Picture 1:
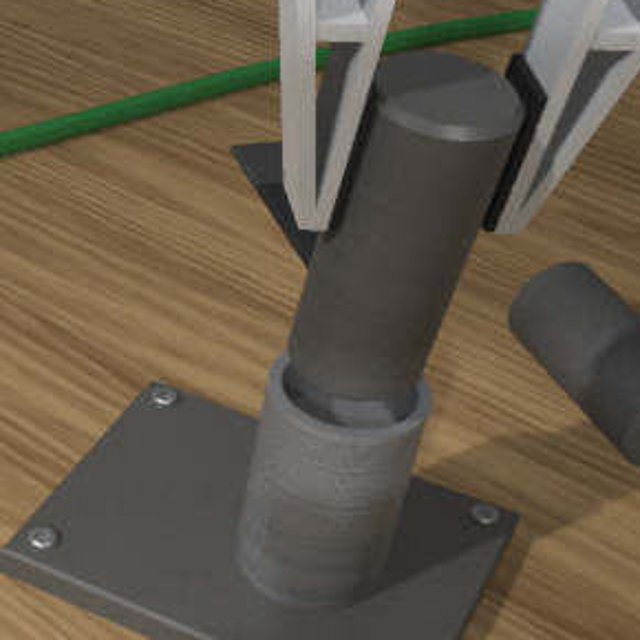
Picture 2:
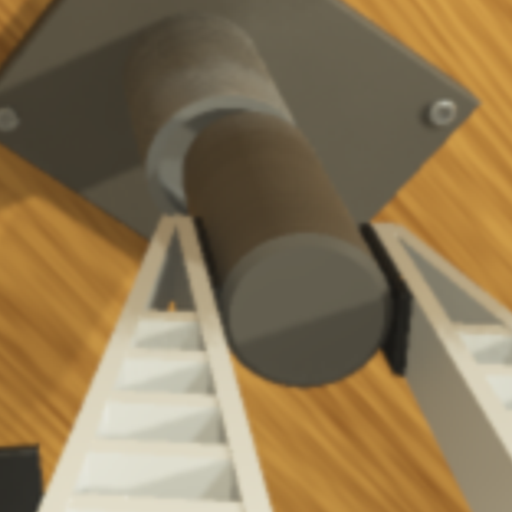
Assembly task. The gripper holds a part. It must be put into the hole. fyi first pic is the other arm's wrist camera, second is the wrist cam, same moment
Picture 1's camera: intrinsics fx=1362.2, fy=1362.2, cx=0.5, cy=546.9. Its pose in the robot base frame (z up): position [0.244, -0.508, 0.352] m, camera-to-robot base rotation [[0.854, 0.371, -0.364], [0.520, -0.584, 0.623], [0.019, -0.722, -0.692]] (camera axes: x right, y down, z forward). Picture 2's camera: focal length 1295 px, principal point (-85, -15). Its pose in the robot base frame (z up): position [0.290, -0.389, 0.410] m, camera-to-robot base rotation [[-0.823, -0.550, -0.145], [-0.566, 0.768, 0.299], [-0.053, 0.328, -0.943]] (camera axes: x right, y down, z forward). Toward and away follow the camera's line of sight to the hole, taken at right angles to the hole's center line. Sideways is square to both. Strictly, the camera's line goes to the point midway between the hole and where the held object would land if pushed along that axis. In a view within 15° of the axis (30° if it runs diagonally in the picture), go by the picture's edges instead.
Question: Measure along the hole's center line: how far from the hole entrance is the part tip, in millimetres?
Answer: 7.2 mm
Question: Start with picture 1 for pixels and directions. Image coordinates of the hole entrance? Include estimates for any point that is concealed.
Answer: (349, 386)
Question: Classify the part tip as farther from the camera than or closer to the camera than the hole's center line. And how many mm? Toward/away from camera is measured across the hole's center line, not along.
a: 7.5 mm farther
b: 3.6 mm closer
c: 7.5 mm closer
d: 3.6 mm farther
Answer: b
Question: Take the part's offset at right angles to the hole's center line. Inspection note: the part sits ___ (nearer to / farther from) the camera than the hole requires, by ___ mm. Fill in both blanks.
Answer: Nearer to, 3.6 mm
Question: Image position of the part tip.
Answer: (352, 361)
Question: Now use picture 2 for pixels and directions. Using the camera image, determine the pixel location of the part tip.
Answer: (248, 172)
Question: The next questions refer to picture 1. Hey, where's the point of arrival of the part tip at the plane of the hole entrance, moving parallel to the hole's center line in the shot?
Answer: (343, 399)
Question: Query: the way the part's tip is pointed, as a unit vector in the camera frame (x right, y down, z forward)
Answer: [-0.07, 0.65, 0.75]
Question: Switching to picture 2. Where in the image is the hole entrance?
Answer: (226, 168)
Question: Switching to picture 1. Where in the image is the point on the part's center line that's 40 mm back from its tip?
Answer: (433, 125)
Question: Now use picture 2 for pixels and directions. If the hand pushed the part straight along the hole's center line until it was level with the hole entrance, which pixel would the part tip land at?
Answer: (239, 150)
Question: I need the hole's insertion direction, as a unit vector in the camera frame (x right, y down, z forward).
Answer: [0.05, -0.33, 0.94]
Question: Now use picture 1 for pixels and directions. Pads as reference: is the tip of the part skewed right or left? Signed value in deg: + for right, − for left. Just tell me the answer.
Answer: 0
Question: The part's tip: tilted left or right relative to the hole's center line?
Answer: Left
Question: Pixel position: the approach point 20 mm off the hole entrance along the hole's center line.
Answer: (376, 276)
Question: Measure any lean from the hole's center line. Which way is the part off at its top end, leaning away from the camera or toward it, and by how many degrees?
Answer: Toward the camera, 4°
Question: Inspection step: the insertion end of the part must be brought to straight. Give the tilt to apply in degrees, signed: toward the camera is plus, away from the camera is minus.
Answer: 4°
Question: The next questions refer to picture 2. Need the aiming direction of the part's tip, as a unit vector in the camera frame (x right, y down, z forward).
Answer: [0.10, -0.24, 0.97]
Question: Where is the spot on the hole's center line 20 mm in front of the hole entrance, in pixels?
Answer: (250, 233)
